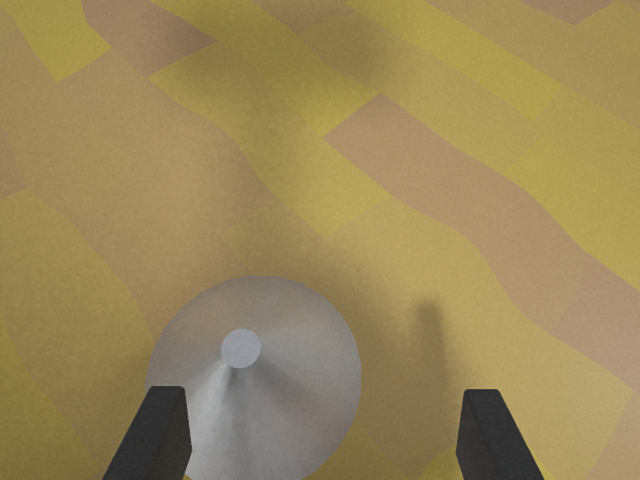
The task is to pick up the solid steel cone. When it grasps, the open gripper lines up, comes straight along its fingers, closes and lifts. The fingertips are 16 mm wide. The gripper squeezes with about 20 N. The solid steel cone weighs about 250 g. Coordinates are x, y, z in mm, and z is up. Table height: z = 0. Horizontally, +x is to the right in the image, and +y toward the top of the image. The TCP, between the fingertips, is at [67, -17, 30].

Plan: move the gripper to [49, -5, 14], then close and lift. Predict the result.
It slips out of the fingers as they lift.

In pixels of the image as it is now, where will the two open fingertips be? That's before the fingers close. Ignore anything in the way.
[142, 380] and [368, 382]

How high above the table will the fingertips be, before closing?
14 mm

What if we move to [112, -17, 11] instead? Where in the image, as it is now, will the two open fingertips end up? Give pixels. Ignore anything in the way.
[381, 431] and [615, 433]

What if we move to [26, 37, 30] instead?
[69, 212] and [284, 213]

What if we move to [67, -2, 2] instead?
[219, 378] and [427, 380]

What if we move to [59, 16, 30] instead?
[176, 281] and [410, 283]
